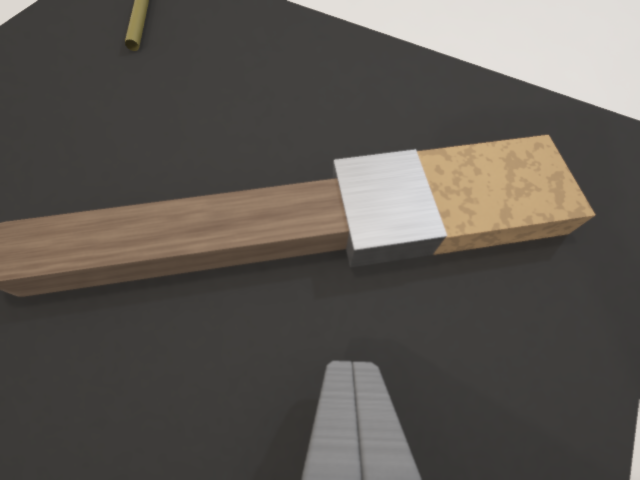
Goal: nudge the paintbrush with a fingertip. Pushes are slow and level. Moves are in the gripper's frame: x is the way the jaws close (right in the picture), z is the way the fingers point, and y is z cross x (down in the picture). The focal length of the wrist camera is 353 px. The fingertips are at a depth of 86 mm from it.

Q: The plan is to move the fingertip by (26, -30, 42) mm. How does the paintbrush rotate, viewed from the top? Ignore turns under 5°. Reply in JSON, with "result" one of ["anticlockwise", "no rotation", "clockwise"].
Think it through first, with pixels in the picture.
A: The push goes from (351, 366) to (436, 191).
In the picture, it goes mostly up.
The center of mass is at (326, 216). Projected to the push's height, it's at (326, 211).
The push's line passes right of the center of mass.
Pushing up, right of the center of mass, turns it counterclockwise.
Answer: {"result": "anticlockwise"}
